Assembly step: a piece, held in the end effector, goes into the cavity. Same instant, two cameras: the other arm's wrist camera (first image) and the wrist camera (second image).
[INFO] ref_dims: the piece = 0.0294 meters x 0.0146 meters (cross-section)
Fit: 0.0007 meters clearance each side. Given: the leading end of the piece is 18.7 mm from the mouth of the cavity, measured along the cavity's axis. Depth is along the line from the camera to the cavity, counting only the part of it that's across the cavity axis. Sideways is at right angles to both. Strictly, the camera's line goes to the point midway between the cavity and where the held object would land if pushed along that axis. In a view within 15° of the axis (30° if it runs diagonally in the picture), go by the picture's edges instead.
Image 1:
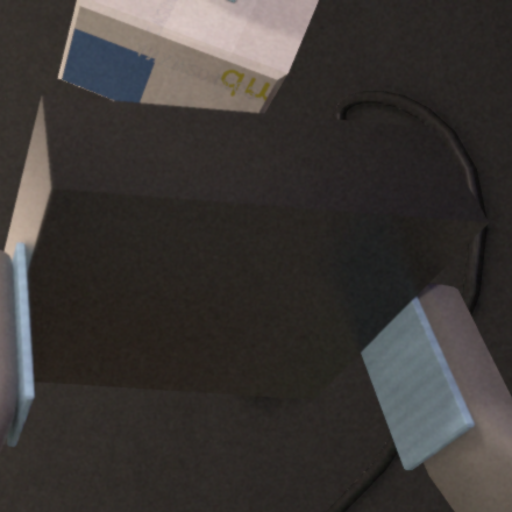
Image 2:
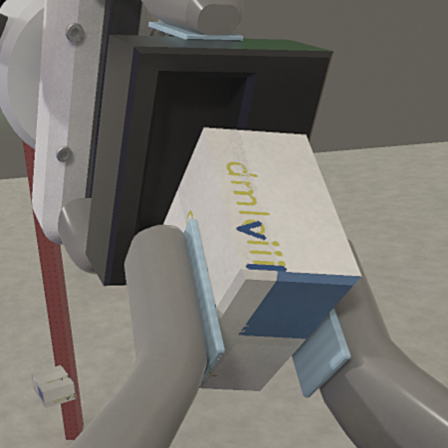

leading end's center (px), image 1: (160, 79)
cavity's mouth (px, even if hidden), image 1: (174, 190)
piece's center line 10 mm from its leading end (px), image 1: (183, 37)
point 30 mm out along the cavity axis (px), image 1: (142, 52)
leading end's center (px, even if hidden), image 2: (217, 199)
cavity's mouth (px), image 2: (191, 163)
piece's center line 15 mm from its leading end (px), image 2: (237, 275)
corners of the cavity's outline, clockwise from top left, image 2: (163, 77), (250, 78), (216, 238), (138, 240)
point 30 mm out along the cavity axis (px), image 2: (272, 227)
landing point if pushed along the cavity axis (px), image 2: (174, 163)
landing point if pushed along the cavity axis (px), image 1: (183, 171)
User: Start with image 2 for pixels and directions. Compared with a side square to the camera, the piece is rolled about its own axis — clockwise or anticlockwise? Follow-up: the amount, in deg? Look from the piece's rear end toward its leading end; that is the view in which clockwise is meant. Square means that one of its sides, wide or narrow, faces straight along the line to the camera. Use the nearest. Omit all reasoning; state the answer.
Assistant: clockwise, 28°
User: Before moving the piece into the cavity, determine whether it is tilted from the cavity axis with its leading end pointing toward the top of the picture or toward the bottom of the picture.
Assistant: up
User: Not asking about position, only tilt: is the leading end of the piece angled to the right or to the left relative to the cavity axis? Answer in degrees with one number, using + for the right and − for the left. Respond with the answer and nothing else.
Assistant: +8
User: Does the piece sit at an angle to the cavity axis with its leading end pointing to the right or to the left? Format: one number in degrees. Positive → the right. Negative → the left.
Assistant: +8
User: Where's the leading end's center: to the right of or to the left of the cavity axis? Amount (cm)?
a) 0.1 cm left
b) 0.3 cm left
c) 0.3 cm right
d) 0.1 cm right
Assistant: b
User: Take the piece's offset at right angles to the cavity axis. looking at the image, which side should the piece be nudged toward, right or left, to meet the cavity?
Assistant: right
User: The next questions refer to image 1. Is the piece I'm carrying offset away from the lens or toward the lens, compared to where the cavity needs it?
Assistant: It's offset toward the lens.
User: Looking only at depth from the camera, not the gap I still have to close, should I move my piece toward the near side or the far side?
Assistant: Toward the far side.
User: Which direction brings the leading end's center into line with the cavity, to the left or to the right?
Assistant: left
